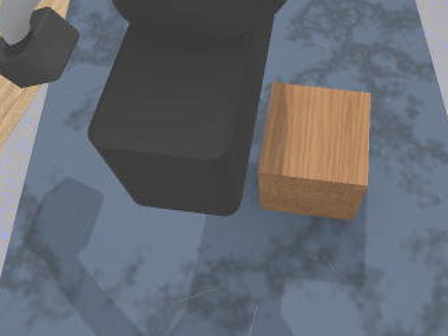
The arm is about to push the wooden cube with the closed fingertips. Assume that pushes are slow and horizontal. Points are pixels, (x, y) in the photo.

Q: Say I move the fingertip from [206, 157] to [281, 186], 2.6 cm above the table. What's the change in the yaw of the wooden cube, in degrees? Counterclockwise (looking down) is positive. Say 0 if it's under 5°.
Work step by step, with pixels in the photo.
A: In the photo, it goes mostly right.
The center of mass is at [313, 153].
The push's line passes below the center of mass.
Pushing right, below the center of mass, turns it counterclockwise.
Answer: 11
